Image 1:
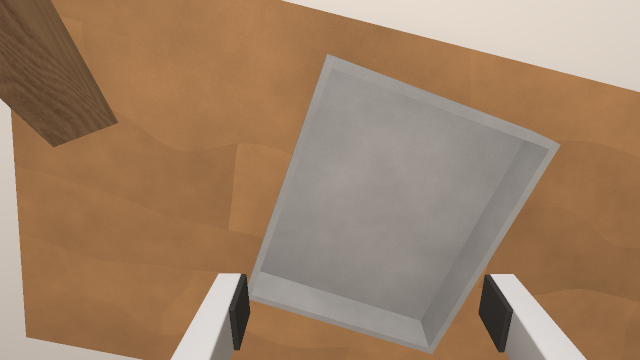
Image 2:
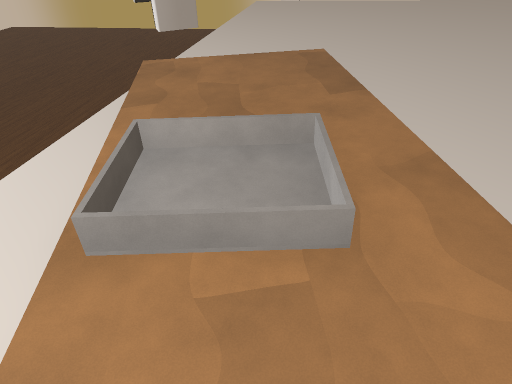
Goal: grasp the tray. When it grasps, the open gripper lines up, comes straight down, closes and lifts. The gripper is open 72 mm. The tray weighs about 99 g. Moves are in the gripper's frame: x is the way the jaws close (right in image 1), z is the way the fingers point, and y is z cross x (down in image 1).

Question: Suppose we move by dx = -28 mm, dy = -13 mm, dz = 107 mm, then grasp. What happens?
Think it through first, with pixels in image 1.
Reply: Open fingertips: [236, 152] and [363, 151]
Their height above the table: 12 mm
Way in: clear.
The fingers overlap it by 16 mm from their tips.
Width at the pads: 8 mm
Once gripped, the pads press on it head-on.
Weight: about 99 g
Center of mass: [382, 212], 65 mm horizontally from the middle of where it's gripped
The pads can hold that.
Answer: It's held firmly, and lifts cleanly.

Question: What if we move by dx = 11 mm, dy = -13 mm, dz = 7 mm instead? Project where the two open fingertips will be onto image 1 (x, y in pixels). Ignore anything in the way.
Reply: [283, 245] and [513, 245]

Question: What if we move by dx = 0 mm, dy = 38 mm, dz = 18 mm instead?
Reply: [265, 343] and [450, 344]

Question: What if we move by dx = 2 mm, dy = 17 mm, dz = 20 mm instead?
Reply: [268, 296] and [460, 297]

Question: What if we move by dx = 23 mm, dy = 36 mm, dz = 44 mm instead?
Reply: [324, 296] and [484, 297]

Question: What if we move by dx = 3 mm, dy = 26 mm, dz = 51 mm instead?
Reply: [282, 268] and [438, 268]

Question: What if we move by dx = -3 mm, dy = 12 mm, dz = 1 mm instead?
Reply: [243, 320] and [465, 321]
